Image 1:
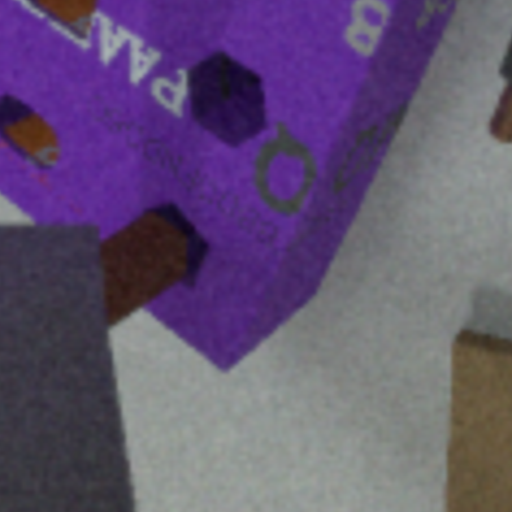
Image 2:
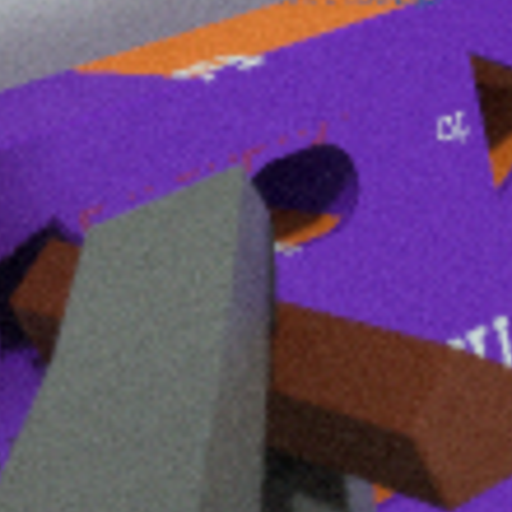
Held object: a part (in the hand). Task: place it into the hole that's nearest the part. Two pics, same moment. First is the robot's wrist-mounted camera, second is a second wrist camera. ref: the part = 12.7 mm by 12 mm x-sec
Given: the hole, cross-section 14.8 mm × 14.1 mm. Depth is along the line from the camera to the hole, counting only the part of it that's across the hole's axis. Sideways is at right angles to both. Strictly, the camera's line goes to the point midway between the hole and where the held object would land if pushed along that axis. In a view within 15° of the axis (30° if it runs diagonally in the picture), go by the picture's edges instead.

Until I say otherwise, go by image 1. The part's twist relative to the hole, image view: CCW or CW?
CCW
